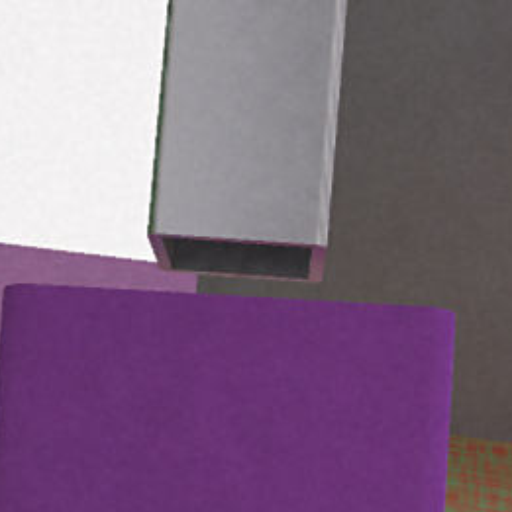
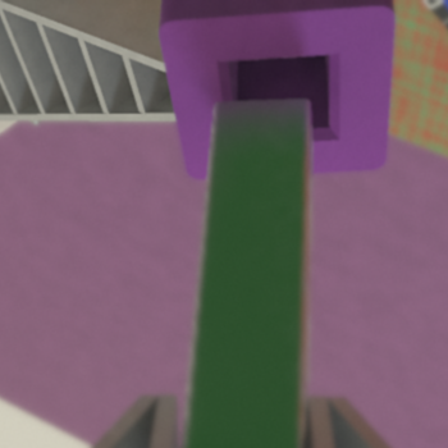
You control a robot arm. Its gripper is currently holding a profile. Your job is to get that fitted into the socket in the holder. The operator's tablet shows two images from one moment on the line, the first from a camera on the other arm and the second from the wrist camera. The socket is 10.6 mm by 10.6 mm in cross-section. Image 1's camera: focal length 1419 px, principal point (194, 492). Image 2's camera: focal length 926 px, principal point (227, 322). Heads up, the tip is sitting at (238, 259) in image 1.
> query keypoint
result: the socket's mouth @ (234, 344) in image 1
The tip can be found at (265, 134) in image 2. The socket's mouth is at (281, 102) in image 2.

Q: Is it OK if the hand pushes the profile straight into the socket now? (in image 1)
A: No. Tilt the profile's rear end 2.8 degrees away from the viewer, pivoting on its tip. Move the profile 0.0018 m away from the viewer. Then slide it straight in.
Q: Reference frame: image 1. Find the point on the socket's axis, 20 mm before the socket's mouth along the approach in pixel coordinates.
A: (257, 22)
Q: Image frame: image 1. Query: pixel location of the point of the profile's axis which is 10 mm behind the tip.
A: (252, 91)
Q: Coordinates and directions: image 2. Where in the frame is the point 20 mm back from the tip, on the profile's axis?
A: (256, 291)
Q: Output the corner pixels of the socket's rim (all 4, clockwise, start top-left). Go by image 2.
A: (227, 68), (329, 61), (330, 134), (236, 139)
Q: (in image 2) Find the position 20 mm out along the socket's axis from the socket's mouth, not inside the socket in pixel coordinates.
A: (284, 249)
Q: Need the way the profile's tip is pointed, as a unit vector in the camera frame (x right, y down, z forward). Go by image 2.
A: [0.06, -0.85, 0.52]
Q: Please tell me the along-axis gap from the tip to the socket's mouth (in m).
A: 0.0047
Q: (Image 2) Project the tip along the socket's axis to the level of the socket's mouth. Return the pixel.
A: (264, 103)
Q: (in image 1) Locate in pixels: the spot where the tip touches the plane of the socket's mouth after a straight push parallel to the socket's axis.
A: (232, 337)
